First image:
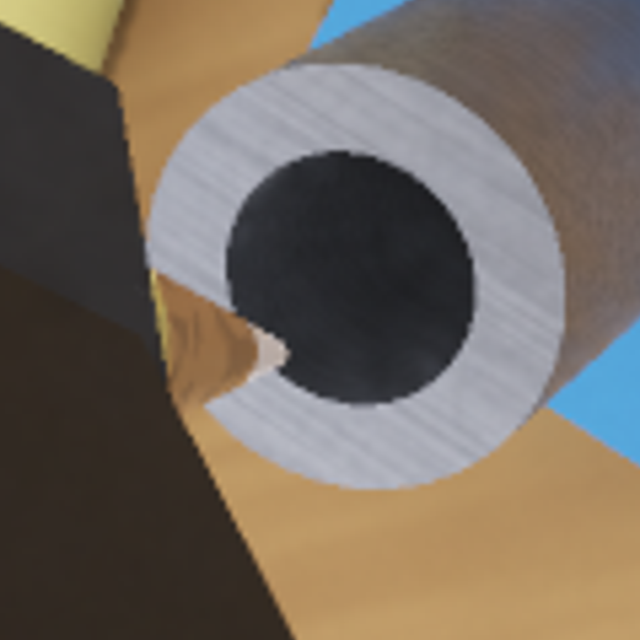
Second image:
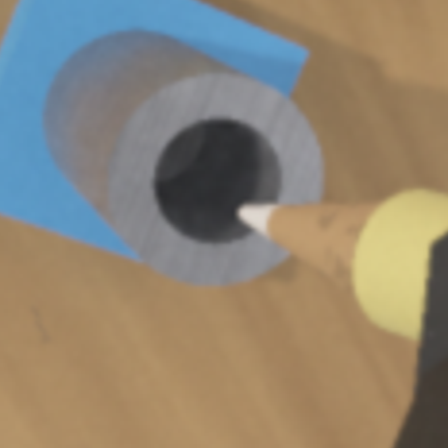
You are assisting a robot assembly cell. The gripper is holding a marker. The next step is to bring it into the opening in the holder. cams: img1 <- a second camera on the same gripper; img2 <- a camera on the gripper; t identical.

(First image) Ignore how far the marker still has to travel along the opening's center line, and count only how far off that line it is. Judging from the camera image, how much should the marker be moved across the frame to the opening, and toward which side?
0.7 mm toward the left
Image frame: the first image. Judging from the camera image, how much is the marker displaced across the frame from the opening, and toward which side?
0.7 mm toward the right
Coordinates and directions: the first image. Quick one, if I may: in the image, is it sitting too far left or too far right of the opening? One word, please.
right
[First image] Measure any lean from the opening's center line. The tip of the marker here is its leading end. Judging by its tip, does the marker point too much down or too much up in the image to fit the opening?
down
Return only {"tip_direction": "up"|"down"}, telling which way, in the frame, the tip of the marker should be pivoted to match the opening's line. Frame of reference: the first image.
{"tip_direction": "up"}
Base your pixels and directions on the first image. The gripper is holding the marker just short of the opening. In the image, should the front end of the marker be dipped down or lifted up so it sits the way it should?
up
